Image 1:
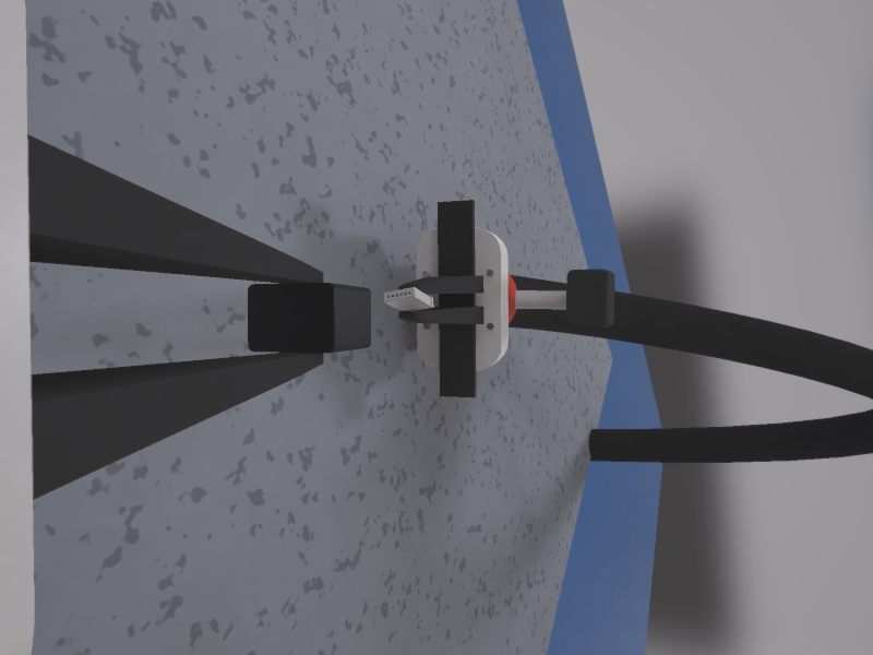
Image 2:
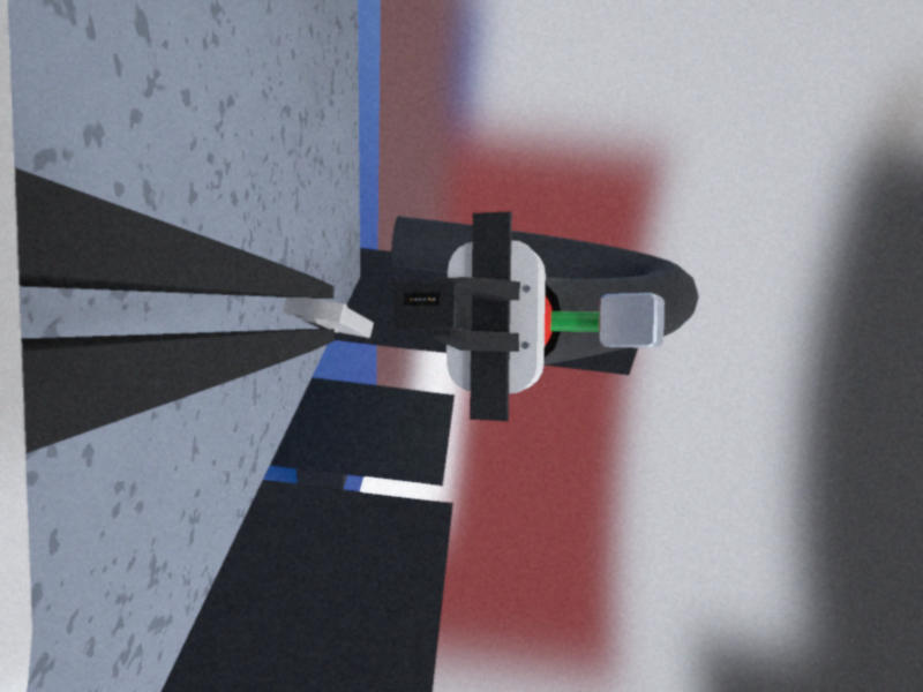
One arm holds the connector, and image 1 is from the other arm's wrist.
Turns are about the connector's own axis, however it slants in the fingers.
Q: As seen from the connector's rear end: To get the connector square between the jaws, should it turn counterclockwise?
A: Yes
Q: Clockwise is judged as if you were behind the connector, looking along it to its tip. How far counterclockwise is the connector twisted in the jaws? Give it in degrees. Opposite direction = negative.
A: -9.3
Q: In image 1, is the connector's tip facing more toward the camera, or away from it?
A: Toward
